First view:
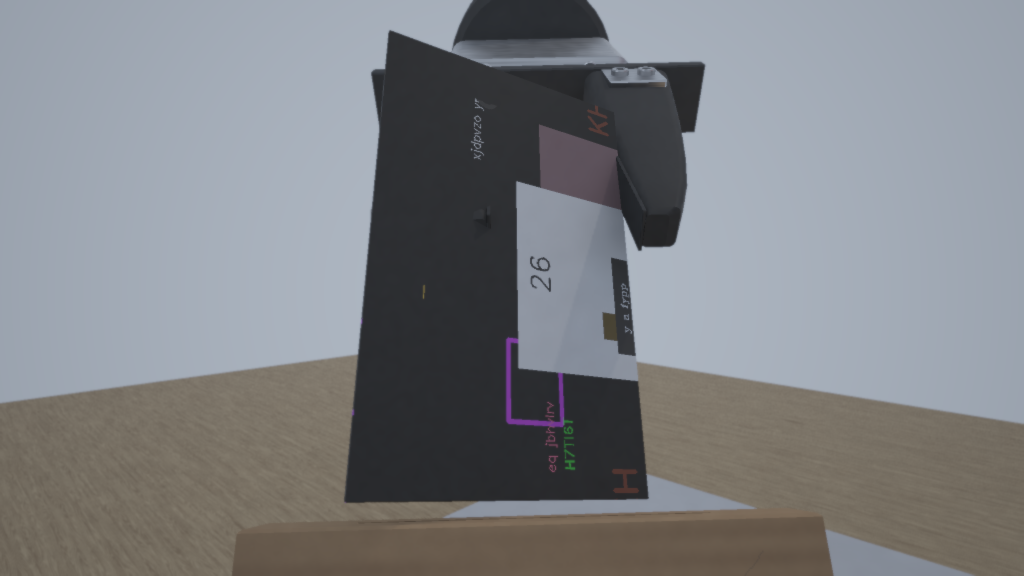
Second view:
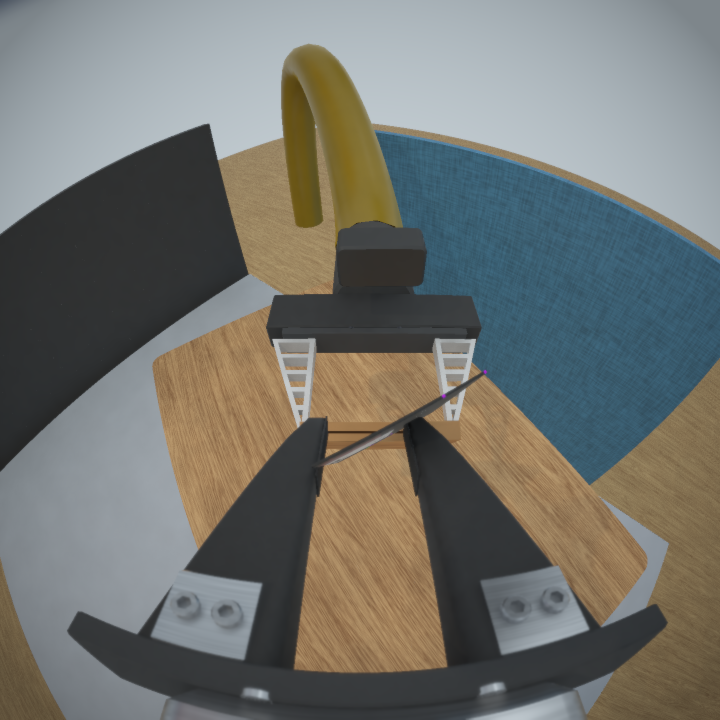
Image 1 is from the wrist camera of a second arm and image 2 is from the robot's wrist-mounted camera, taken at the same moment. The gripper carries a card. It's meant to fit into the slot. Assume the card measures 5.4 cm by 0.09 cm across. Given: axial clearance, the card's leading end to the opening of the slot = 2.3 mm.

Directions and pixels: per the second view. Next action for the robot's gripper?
Swing the card's back end 3 degrees up in the image, pivoting on its tip. Turn it 28 degrees clockwise, as seen from its back end. Shift the card 3 mm left and 3 mm up in the image. Then slide it straight in.
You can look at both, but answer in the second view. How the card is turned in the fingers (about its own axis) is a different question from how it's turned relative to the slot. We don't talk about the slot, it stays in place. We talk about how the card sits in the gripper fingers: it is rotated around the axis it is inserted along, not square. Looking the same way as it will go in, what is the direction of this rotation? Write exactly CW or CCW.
CCW
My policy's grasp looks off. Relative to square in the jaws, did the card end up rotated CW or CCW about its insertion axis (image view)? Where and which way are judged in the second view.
CCW
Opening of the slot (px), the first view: (534, 517)
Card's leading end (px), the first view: (515, 501)
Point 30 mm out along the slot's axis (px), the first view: (527, 328)
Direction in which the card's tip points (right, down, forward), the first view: [0.01, 0.93, -0.36]
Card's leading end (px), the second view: (385, 437)
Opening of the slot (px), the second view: (379, 432)
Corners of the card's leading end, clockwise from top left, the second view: (340, 460), (428, 412), (429, 414), (340, 461)
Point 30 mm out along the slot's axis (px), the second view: (383, 423)
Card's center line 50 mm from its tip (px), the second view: (393, 429)
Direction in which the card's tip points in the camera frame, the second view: [0.02, 0.28, 0.96]
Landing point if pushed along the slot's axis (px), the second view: (385, 437)
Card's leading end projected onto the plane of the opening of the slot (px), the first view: (516, 516)
